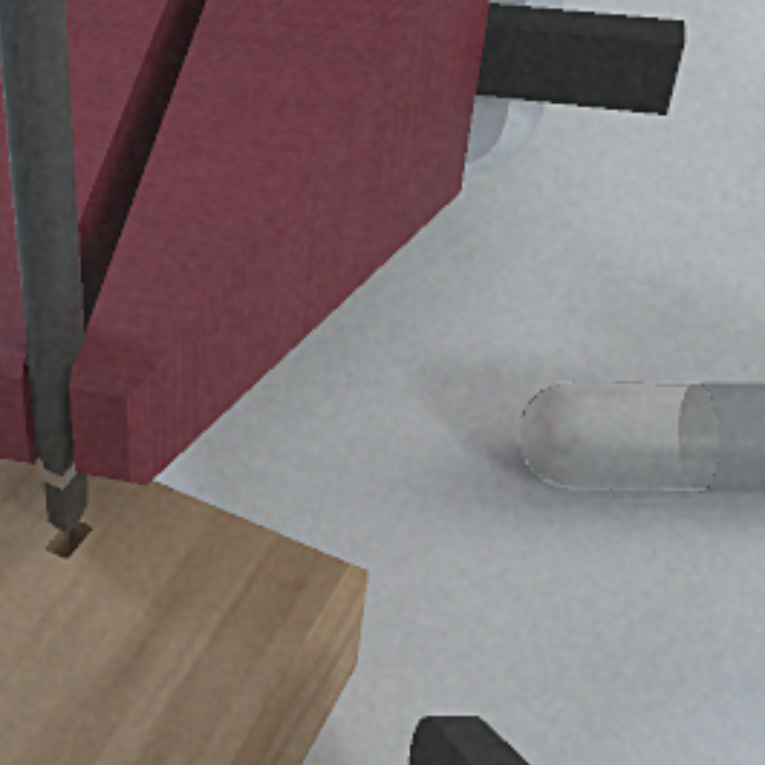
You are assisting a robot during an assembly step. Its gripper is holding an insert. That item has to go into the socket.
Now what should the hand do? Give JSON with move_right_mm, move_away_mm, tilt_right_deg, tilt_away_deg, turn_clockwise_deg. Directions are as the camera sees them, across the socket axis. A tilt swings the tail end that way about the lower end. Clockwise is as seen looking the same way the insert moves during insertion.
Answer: {"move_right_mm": -0.2, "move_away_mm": 0.1, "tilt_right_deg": 0, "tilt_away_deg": 0, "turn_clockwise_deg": 0}
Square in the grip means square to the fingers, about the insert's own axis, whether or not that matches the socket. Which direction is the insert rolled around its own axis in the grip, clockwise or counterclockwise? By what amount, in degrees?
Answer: Clockwise, 15.6 degrees
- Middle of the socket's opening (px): (68, 537)
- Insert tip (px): (69, 523)
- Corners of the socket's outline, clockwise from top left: (70, 516), (93, 527), (67, 559), (43, 548)
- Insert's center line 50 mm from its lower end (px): (36, 84)
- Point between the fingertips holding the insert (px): (48, 426)
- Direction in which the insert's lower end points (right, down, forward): [0.04, 0.80, 0.60]
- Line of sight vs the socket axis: 41.4 degrees
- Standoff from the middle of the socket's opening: 2.3 mm
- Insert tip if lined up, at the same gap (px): (67, 522)
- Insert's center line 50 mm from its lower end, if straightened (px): (36, 84)
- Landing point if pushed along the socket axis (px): (70, 538)
